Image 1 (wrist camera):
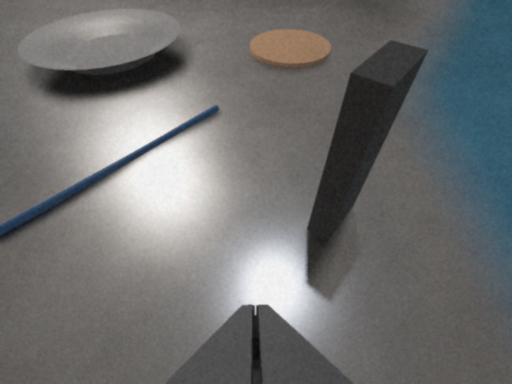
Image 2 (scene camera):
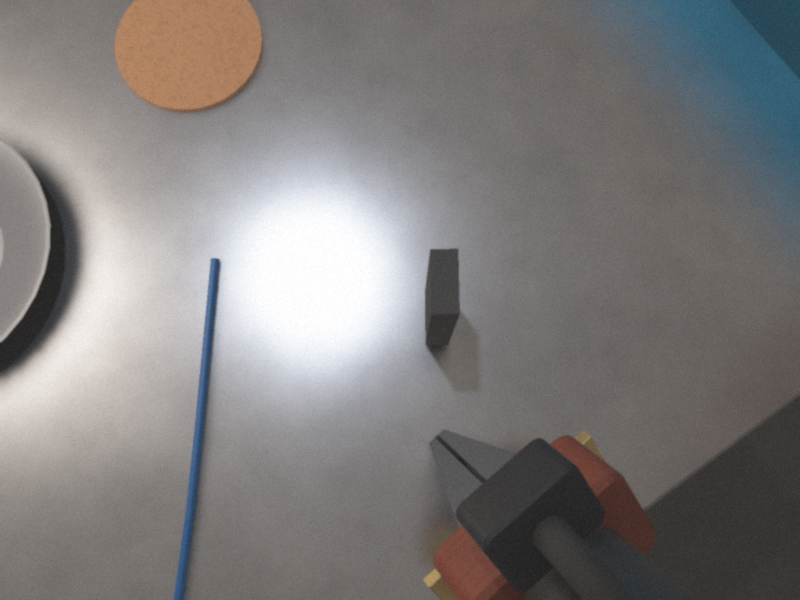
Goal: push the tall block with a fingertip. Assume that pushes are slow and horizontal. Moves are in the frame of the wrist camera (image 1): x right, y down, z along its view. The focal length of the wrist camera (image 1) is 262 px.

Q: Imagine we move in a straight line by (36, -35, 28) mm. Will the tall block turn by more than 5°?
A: No

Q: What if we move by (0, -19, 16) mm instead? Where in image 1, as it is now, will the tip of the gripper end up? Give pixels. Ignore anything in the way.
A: (255, 261)

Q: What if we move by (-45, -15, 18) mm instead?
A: (168, 267)

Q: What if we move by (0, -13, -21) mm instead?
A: (255, 304)

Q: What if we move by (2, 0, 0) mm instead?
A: (258, 313)
